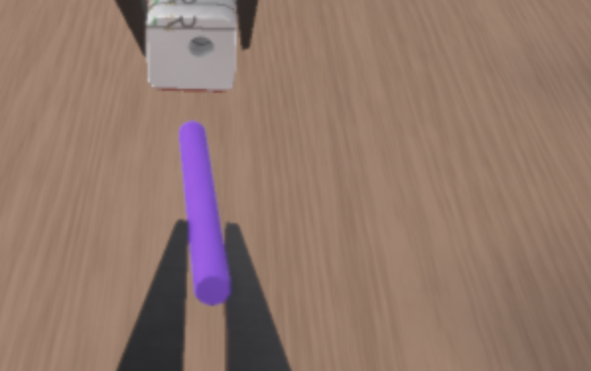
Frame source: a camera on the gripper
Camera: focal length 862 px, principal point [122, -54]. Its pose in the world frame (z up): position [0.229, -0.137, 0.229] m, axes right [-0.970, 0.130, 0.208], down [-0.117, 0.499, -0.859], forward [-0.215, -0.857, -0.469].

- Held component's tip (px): [192, 133]
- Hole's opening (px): [201, 47]
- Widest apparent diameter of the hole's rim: 26 px
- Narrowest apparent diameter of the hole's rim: 21 px
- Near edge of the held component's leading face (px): [192, 120]
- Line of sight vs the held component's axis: 27 degrees
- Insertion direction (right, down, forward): [0.10, -0.50, 0.86]
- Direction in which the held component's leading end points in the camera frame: [0.02, -0.25, 0.97]
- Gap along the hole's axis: 29.2 mm
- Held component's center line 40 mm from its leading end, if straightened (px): [185, 302]
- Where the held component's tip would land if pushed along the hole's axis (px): [195, 46]

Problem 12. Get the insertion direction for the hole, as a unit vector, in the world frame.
[-0.22, -0.97, 0.04]

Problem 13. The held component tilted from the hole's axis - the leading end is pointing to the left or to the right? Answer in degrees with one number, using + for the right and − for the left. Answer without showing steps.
-5

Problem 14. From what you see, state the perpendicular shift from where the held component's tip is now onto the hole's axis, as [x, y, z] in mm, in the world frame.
[-1.2, 0.3, 0.2]

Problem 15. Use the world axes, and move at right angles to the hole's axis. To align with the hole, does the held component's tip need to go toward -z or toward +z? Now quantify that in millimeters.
+z, 0.2 mm

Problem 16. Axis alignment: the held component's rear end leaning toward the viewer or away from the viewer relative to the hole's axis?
Toward

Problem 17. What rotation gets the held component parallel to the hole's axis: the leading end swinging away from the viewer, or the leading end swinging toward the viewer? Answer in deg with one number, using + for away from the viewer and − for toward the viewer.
-15

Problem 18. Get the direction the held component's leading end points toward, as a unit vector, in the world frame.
[-0.20, -0.95, -0.23]
